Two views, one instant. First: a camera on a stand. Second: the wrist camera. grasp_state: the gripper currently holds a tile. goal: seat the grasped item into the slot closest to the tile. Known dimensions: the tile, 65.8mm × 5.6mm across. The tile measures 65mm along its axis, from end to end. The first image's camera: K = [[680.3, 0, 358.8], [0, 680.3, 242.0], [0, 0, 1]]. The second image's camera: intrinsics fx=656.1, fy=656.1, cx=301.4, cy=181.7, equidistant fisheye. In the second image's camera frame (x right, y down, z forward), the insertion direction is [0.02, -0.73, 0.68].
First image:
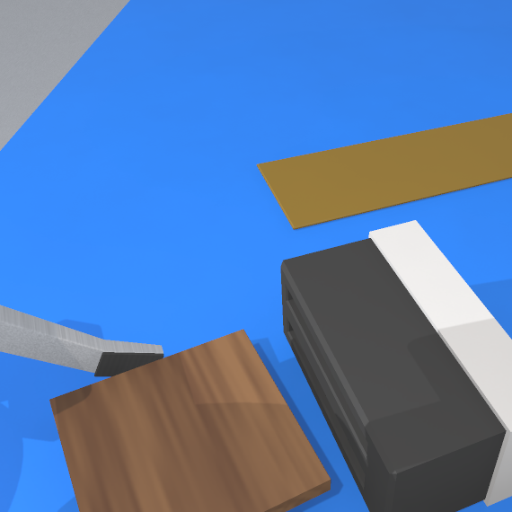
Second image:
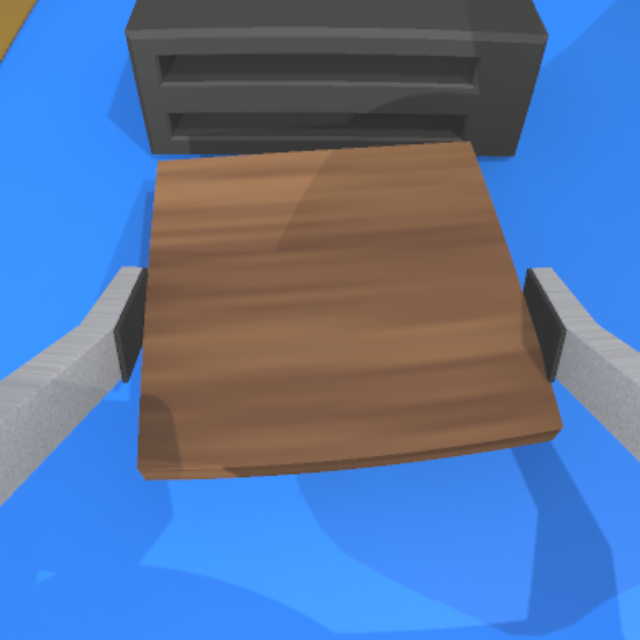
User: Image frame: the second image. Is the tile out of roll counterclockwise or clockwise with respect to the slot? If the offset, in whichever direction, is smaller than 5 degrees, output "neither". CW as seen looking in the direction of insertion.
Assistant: neither
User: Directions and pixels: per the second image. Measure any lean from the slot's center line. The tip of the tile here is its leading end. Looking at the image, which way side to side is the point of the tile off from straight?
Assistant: Left
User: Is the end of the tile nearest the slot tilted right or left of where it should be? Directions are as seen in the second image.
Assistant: left
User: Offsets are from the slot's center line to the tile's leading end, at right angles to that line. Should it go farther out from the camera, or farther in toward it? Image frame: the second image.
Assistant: Farther out from the camera, 2.7 mm.
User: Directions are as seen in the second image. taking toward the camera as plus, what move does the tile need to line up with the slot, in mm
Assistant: -2.7 mm
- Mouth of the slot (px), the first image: (321, 394)
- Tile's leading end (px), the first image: (283, 402)
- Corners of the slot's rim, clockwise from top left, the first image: (287, 318), (364, 474), (362, 487), (287, 331)
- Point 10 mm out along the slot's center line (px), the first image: (292, 404)
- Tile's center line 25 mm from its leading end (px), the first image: (209, 433)
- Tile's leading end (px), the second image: (316, 159)
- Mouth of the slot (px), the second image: (317, 126)
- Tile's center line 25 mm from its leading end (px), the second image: (329, 255)
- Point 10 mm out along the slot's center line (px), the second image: (317, 157)
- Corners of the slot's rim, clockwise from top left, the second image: (168, 114), (466, 116), (461, 139), (172, 138)
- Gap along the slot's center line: 13.1 mm
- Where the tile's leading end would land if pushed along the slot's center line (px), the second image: (316, 117)
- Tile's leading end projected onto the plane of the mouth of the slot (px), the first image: (321, 389)
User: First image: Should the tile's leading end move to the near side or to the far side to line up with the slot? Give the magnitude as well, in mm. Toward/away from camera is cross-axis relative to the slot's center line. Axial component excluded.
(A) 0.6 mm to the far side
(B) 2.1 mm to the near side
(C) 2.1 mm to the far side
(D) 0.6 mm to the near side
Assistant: C
